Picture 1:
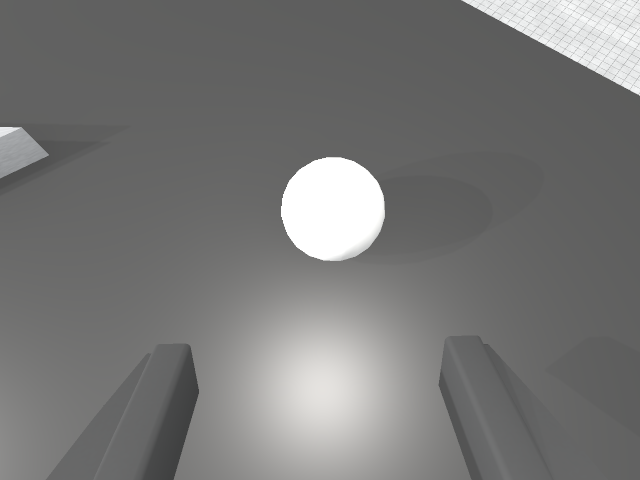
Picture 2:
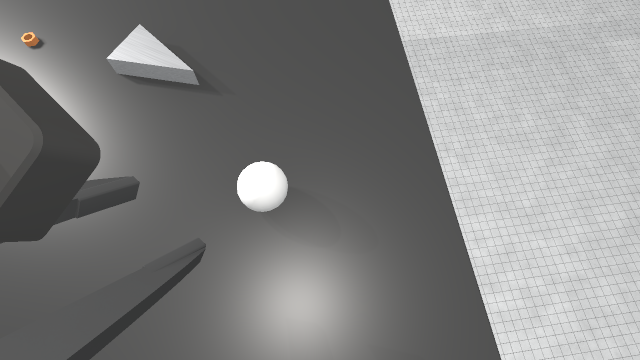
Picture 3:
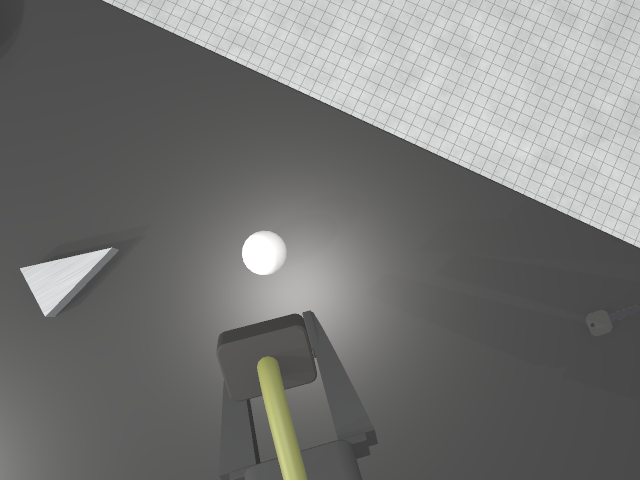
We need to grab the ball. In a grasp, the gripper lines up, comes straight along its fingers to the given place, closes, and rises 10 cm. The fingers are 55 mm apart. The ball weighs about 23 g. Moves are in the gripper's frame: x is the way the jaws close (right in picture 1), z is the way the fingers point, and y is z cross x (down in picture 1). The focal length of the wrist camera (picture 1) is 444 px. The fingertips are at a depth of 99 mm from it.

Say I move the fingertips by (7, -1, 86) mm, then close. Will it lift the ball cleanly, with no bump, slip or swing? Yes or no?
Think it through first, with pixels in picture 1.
Open fingertips: (261, 211) and (400, 208)
Their height above the table: 26 mm
Way in: clear.
The fingers overlap it by 15 mm from their tips.
Width at the pads: 39 mm
Once gripped, the pads press on it about 20° from head-on.
Weight: about 23 g
Center of mass: (333, 209)
The pads can hold that.
Answer: Yes

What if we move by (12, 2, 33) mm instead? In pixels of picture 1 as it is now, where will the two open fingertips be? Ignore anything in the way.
(264, 292) and (451, 287)

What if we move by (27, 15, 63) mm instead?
(315, 275) and (465, 271)

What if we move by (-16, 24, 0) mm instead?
(144, 443) and (366, 436)

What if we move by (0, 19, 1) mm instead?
(207, 425) and (432, 418)

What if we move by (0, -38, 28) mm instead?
(199, 164) and (427, 159)

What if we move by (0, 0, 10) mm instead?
(203, 339) and (429, 333)
